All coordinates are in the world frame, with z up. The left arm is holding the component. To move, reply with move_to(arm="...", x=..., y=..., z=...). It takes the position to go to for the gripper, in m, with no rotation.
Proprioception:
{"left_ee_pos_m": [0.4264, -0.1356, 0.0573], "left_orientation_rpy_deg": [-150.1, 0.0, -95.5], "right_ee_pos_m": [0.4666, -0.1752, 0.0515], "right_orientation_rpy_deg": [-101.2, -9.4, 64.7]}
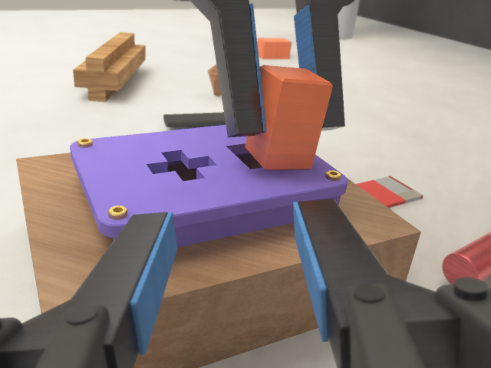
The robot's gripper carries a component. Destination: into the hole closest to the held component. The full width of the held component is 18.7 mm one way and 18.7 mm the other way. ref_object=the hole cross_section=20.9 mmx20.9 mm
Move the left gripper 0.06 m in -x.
move_to(arm="left", x=0.3664, y=-0.1356, z=0.0573)
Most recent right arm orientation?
[-101.2, -9.4, 64.7]
